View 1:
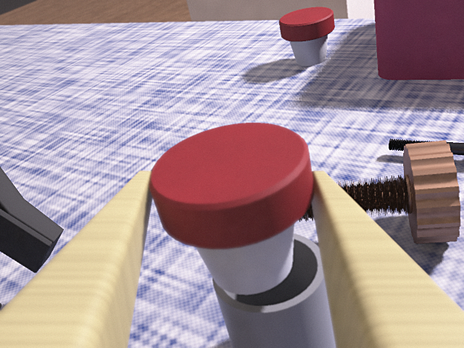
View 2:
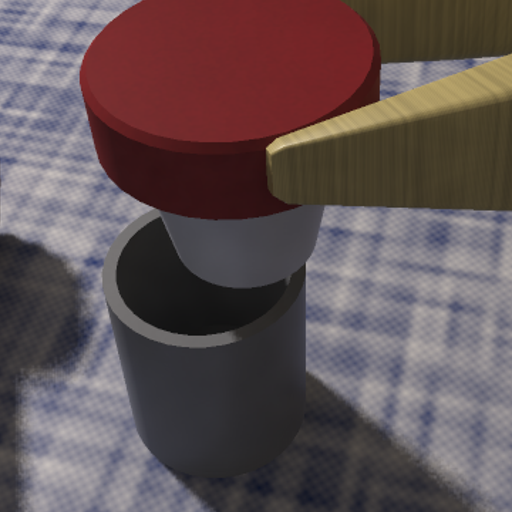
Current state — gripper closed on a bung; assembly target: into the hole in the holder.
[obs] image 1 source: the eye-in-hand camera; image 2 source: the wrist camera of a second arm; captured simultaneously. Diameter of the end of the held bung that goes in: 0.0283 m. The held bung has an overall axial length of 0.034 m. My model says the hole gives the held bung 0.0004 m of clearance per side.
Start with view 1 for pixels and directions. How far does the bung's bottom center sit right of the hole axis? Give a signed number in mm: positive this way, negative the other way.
-4.2

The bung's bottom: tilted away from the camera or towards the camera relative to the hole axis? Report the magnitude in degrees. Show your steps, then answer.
If it were straight, the bung would be seen about 48° from end-on
It's seen about 49° from end-on
Its top leans 49 - 48 = 1° away from the camera, so its bottom points towards the camera
Answer: 1 deg towards

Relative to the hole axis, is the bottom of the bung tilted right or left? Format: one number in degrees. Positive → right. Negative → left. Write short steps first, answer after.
Bottom at [251, 265]
30 mm back along its center line: [230, 173]
If it were straight, that would be at [229, 174]
The difference has a component of 1.0 px right
At about 4.07 px/mm, that's 1.0 / 4.07 = 0.2 mm
Its top leans asin(0.2 / 30) = 0° that way
Answer: 0

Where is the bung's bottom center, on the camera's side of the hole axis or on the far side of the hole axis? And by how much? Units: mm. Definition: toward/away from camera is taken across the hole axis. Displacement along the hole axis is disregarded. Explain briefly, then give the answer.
View 1: bottom at [251, 265], hole at [268, 268]
View 2: bottom at [246, 234], hole at [203, 265]
Let g be the gap along the axis, d the offset away from view 1's camera, and s the offset to the right in view 1
s ≈ -4.2 mm
In view 1 it looks 1.9 mm out along the axis: 0.74 g + 0.67 d + 0.01 s = 1.9
In view 2 it looks 7.2 mm across the axis (right is positive): -0.95 d - 0.33 s = 7.2
Solving: g = 8.2 mm, d = -6.1 mm
Answer: 6.1 mm to the camera's side
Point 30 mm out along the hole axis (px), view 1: [249, 185]
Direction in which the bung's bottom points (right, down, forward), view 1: [0.20, 0.84, 0.50]
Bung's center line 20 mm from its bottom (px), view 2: [236, 135]
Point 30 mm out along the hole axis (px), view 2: [187, 122]
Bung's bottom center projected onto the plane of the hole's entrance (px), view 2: [248, 269]
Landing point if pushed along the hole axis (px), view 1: [257, 286]

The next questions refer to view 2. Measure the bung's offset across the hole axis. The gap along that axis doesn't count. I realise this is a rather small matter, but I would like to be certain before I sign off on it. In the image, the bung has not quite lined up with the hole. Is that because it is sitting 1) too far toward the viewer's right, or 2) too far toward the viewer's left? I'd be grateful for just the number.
1

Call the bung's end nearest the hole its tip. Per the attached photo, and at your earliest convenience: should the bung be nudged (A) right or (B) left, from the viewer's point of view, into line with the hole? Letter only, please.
B
